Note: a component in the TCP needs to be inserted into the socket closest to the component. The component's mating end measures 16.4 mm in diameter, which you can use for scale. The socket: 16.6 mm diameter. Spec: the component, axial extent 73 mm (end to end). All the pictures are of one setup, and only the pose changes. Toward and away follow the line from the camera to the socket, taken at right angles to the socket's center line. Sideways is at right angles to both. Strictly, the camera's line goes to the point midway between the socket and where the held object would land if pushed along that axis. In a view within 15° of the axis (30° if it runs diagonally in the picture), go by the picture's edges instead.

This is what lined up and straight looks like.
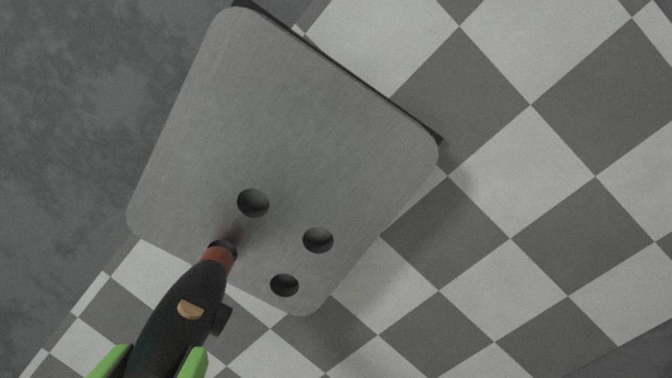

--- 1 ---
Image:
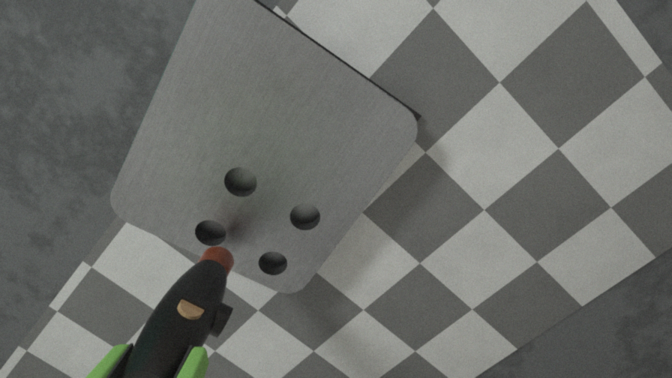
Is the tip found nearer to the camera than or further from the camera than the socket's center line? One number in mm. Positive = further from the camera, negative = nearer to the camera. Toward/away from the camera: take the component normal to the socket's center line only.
4.1
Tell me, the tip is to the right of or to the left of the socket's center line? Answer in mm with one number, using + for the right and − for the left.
9.7
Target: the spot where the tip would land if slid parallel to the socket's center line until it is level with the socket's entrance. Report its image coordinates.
[224, 245]

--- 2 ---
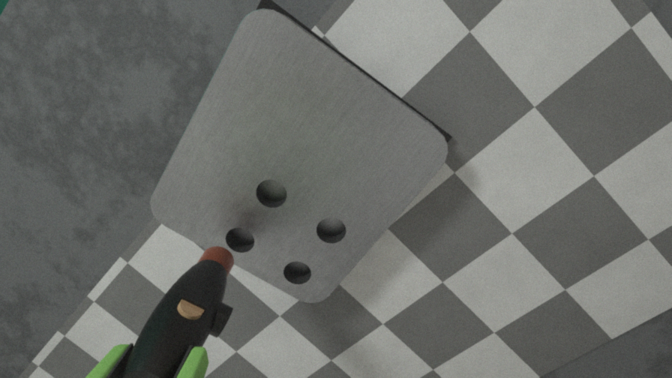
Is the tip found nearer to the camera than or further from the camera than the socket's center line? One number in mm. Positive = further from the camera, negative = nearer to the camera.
3.7
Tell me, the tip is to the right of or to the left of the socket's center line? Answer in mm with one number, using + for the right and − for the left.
-5.0
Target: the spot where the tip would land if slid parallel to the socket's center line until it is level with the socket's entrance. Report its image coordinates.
[229, 241]
